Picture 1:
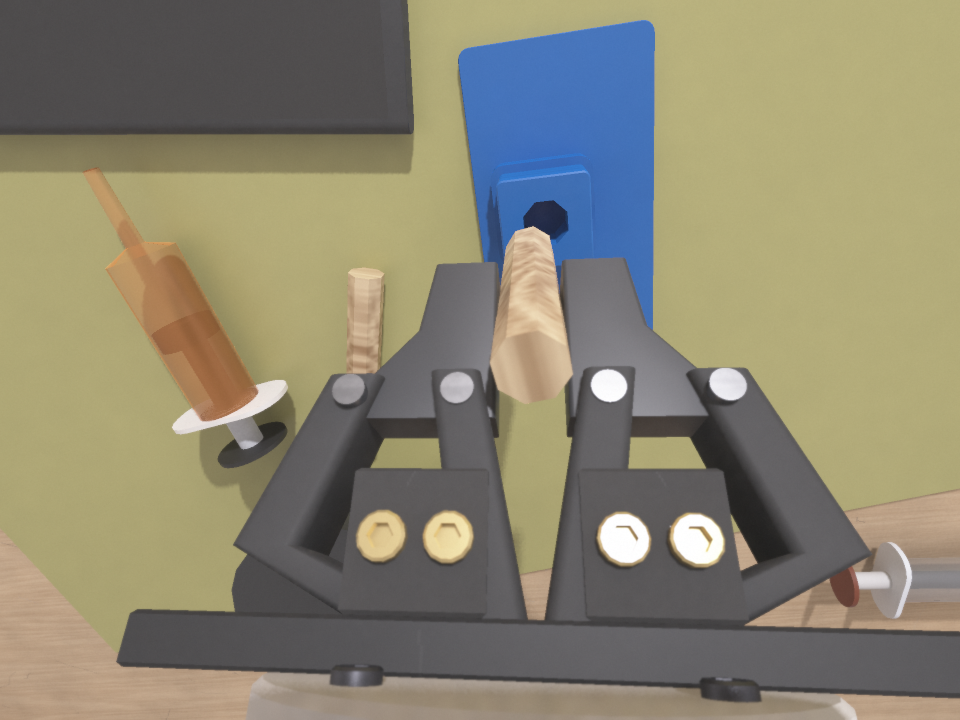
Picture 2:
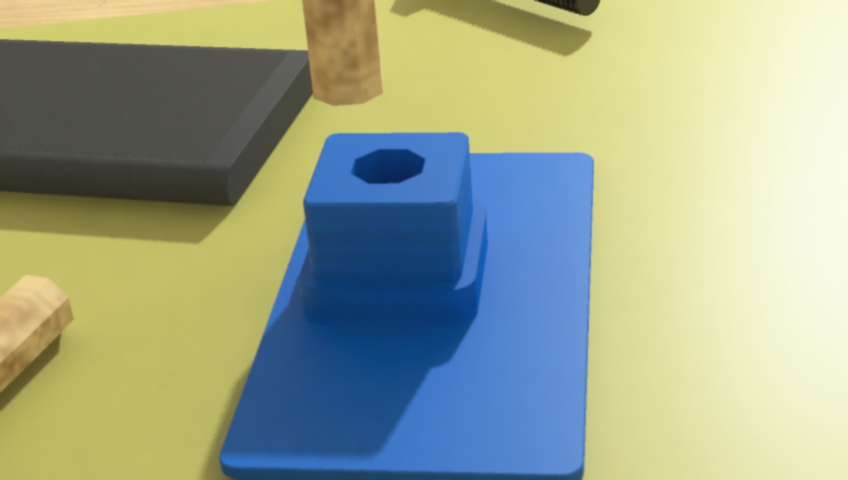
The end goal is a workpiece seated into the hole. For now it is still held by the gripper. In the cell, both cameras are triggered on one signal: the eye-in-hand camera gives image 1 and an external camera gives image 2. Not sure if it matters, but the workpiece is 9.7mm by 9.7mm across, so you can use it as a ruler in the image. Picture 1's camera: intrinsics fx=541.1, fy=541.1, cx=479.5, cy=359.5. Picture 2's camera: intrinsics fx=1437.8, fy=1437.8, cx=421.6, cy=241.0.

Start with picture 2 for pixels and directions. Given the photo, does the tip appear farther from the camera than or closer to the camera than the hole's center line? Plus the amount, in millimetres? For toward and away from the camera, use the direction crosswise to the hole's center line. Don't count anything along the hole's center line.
Closer, 2 mm
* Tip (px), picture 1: (529, 250)
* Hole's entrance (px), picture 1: (545, 223)
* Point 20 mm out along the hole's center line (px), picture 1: (548, 244)
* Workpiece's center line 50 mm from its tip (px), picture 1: (531, 343)
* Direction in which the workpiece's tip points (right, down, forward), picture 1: [0.08, -0.44, 0.90]
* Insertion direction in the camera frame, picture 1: [0.08, -0.44, 0.90]
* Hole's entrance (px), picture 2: (388, 166)
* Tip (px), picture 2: (348, 89)
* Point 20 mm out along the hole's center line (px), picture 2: (376, 39)
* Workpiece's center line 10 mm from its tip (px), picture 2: (341, 23)
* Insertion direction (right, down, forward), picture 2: [0.07, 0.85, 0.52]
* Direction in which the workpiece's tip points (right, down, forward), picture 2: [0.07, 0.85, 0.52]
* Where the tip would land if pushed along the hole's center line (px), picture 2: (357, 174)
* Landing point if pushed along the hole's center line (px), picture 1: (529, 235)

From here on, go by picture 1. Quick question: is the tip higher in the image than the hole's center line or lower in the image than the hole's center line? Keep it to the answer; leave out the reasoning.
Lower

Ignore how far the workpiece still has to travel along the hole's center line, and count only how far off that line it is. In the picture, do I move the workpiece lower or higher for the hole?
Move it higher in the picture.
